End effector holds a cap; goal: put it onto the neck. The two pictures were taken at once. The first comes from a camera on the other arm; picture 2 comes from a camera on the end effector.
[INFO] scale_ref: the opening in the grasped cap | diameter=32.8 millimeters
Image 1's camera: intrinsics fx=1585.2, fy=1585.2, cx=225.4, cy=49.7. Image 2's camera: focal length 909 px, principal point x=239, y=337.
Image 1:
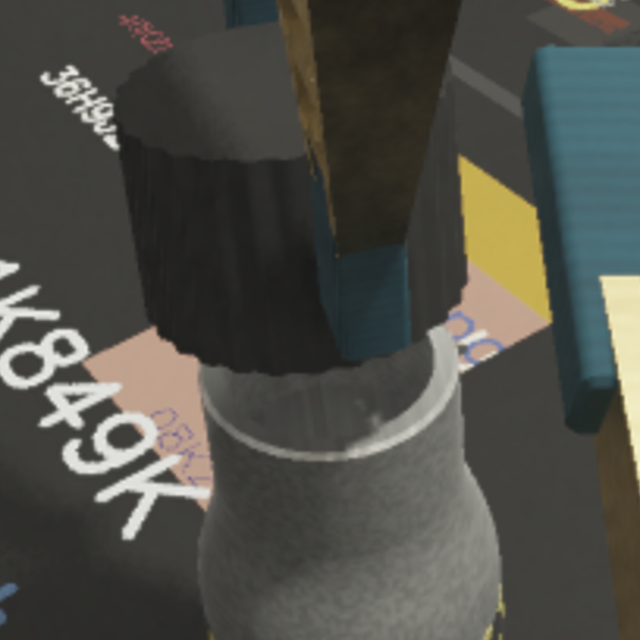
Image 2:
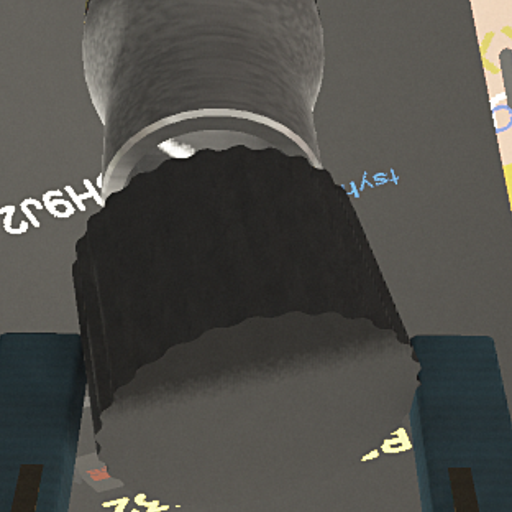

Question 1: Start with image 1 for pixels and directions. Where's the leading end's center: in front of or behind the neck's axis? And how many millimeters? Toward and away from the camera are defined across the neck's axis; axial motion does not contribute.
0.3 mm in front

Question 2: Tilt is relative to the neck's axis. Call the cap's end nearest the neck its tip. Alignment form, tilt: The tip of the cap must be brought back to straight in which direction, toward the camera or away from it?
The tip must be brought back 9° away from the camera.
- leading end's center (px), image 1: x=305, y=282
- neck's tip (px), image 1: x=327, y=360
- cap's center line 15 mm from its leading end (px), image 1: x=290, y=167
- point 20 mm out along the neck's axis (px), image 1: x=313, y=228
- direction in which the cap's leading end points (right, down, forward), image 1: [0.13, 0.92, 0.38]
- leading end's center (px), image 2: x=217, y=260
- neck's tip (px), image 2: x=214, y=204
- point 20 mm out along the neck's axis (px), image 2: x=221, y=312
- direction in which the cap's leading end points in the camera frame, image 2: [-0.21, -0.76, 0.61]
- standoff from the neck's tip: 12.6 mm
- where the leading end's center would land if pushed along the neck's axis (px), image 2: x=213, y=195
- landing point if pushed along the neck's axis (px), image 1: x=314, y=363
